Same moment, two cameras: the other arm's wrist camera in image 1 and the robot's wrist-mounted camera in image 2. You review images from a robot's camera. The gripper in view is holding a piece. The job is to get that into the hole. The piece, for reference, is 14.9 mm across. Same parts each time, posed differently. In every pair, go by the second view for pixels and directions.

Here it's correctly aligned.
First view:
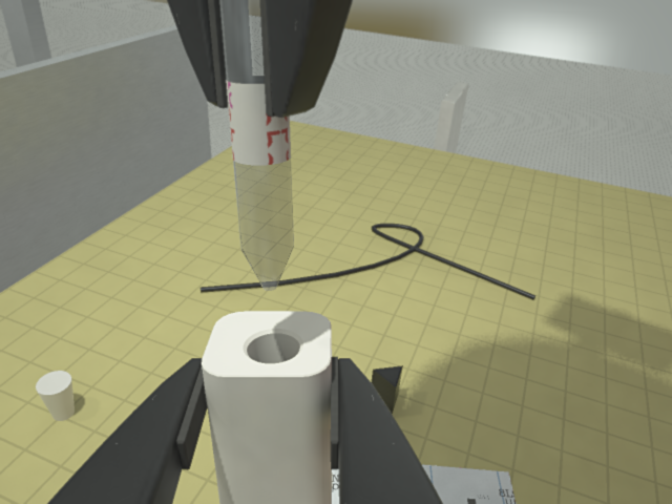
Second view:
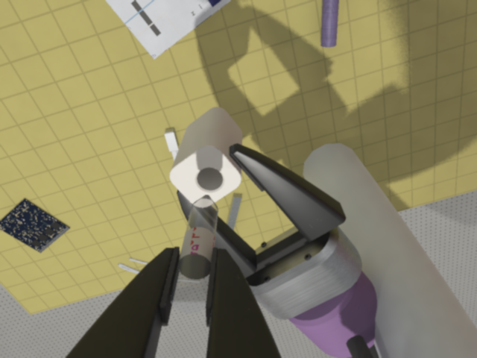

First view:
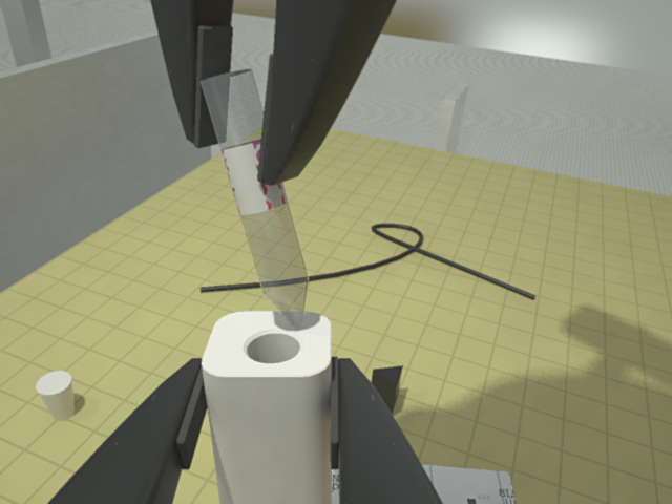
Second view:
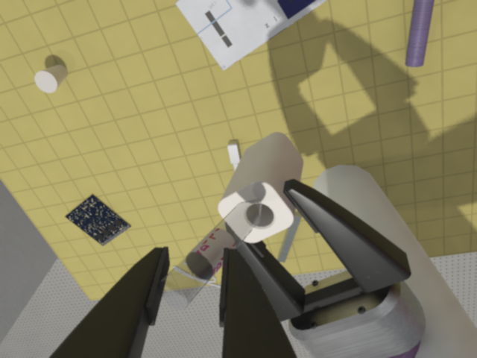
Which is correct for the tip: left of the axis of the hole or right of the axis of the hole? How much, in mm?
left, 2.9 mm
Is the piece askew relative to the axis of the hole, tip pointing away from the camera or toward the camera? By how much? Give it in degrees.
toward, 4.7°
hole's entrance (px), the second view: (259, 216)
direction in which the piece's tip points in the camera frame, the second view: [0.49, -0.45, 0.75]
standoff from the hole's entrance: 2.0 mm

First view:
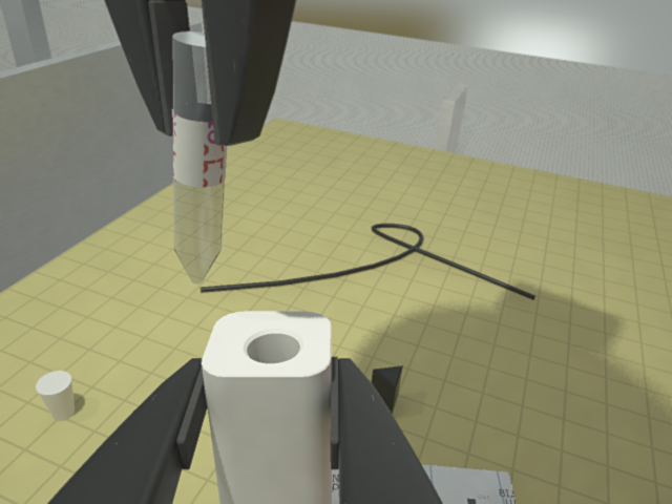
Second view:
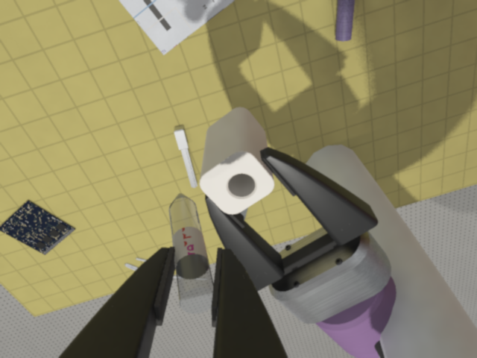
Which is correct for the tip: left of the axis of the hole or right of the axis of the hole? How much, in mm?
left, 34.6 mm
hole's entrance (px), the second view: (241, 186)
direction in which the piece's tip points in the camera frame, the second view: [-0.22, -0.50, 0.84]
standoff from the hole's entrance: 10.6 mm

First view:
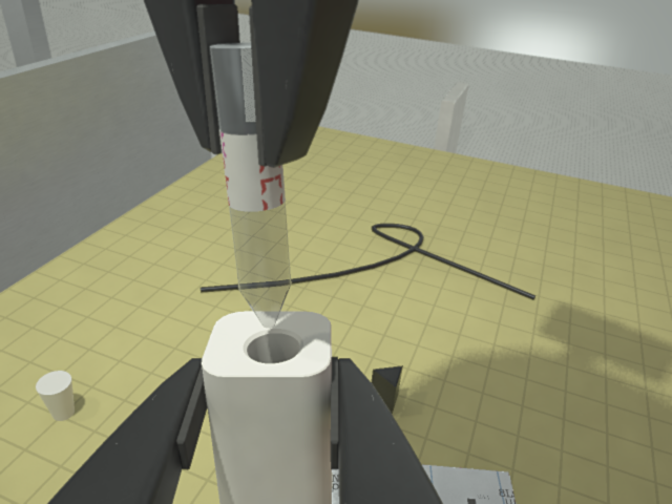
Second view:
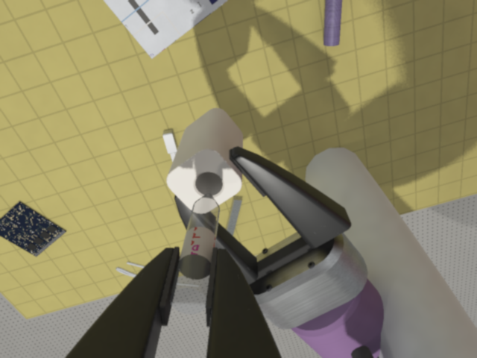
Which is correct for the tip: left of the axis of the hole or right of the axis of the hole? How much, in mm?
right, 1.0 mm
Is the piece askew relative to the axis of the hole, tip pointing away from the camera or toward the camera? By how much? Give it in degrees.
toward, 1.3°
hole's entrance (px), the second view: (208, 185)
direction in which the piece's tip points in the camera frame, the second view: [0.04, -0.50, 0.86]
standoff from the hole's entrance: 8.7 mm

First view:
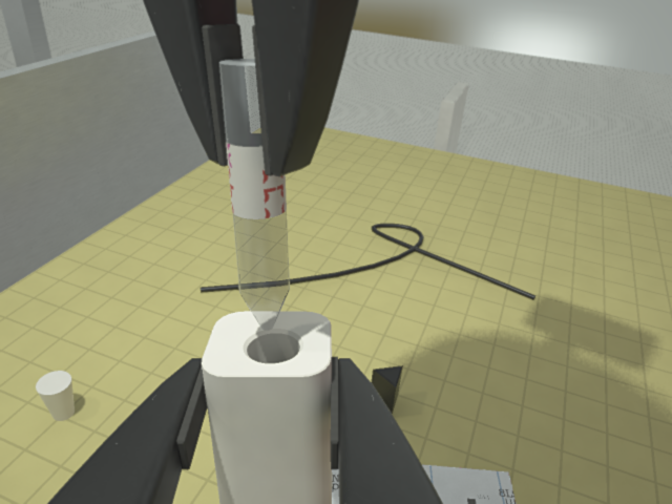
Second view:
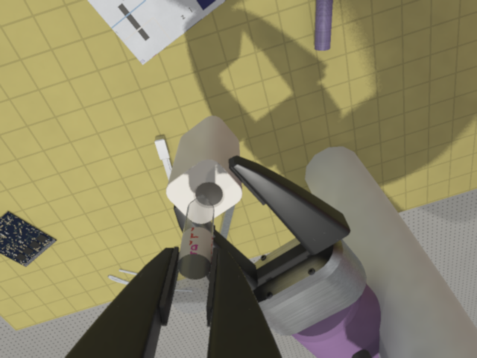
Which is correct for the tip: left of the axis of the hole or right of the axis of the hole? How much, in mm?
left, 3.8 mm
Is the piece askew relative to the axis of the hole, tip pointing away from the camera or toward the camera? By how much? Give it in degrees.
0.0°
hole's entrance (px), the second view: (209, 195)
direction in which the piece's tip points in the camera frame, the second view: [-0.02, -0.49, 0.87]
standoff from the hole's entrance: 4.4 mm
